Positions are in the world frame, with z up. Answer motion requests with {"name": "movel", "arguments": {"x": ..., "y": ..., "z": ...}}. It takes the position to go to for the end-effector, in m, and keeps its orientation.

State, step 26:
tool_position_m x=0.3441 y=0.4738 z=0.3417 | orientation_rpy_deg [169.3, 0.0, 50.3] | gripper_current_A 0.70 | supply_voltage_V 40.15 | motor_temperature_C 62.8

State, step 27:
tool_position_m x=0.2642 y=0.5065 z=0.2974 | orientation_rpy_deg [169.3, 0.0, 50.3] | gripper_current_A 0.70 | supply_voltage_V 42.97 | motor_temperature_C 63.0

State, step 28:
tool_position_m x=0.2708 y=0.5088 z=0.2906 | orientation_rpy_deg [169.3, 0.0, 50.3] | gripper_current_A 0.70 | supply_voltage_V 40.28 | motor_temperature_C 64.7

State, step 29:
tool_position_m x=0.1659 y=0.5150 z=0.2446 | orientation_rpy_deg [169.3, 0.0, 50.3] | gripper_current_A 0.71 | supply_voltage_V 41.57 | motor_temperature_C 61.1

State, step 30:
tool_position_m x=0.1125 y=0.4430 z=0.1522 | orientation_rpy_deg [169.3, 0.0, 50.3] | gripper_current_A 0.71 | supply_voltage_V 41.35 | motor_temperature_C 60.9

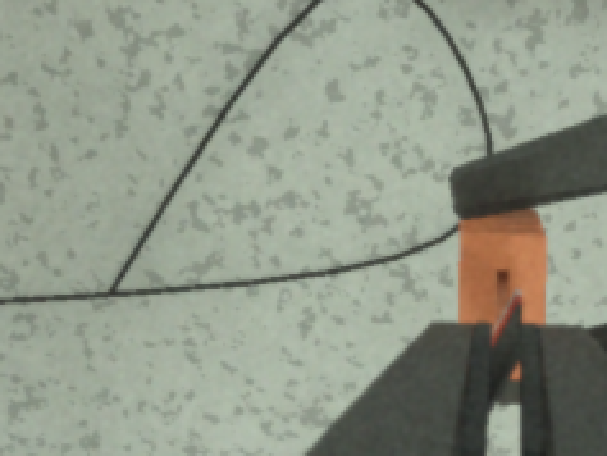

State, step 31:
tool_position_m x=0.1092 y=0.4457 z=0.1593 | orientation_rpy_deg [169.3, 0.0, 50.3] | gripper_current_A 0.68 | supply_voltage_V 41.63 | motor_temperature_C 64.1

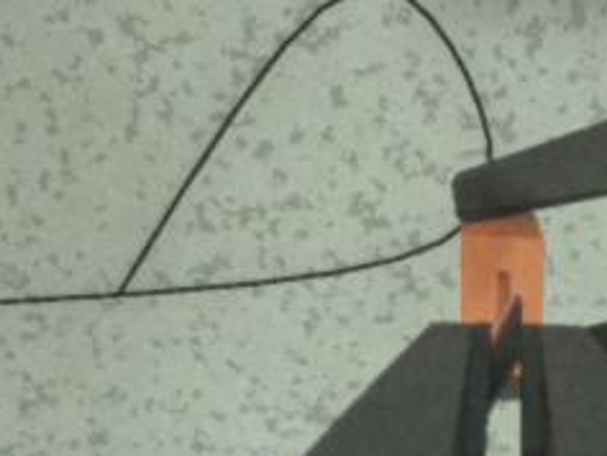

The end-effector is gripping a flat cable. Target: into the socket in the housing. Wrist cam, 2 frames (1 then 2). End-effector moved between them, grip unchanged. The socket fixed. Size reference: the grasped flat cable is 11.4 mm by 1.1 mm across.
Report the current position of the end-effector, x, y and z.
x=0.1092 y=0.4457 z=0.1593
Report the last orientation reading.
[169.3, 0.0, 50.3]
